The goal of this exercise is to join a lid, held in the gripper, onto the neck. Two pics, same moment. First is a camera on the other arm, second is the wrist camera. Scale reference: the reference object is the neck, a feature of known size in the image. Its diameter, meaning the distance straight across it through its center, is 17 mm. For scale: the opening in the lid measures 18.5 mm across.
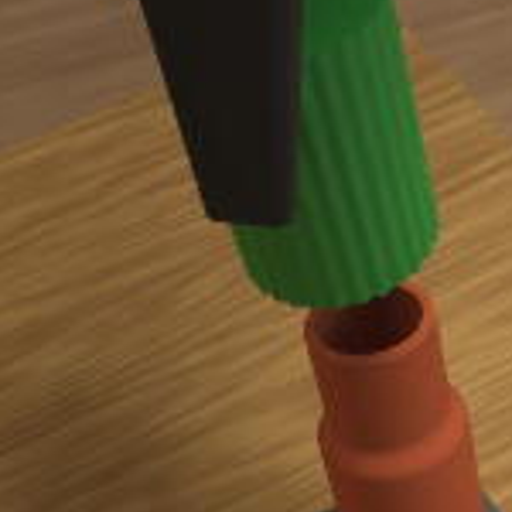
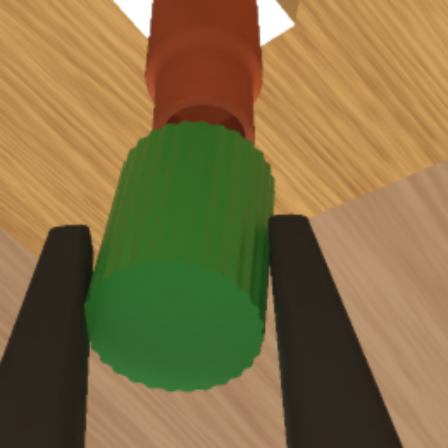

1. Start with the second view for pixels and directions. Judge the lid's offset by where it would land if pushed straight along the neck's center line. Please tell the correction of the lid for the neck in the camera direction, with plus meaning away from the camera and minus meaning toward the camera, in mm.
+1 mm

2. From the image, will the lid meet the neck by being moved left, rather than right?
No

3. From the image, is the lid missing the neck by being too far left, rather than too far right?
Yes

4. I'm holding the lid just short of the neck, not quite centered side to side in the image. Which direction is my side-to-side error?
Leftward.

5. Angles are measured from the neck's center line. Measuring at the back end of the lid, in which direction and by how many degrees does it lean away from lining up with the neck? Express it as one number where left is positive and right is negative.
+5°

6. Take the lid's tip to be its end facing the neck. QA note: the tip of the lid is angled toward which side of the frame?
Right

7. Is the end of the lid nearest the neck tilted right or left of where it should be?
right
